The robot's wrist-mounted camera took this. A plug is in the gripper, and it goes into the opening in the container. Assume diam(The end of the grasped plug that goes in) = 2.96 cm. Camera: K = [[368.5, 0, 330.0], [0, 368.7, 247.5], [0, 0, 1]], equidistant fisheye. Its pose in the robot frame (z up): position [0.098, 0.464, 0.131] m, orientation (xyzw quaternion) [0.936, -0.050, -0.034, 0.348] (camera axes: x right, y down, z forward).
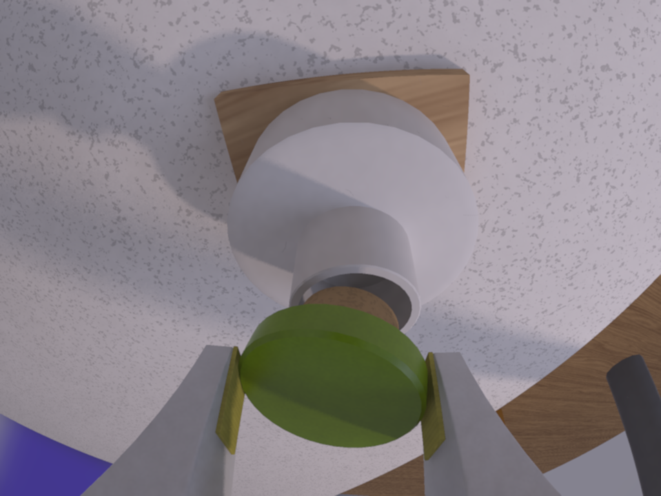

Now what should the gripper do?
Swing the plug's rear end 10° to the right and 10° further from the camera, pivoting on its leading end. Shift the plug 1.8 mm to the right. Then guide it straight in.
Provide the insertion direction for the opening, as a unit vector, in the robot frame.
[0.00, 0.00, -1.00]
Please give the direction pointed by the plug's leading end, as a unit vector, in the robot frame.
[0.17, -0.18, -0.97]
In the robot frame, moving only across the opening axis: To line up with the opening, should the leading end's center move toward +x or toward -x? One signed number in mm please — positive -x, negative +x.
-1.8
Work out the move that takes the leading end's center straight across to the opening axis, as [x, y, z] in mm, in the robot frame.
[1.8, -0.2, 0.0]
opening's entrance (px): [355, 313]
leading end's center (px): [348, 326]
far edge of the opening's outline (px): [355, 345]
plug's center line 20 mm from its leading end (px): [331, 387]
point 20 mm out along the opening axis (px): [356, 379]
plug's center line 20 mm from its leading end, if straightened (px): [348, 396]
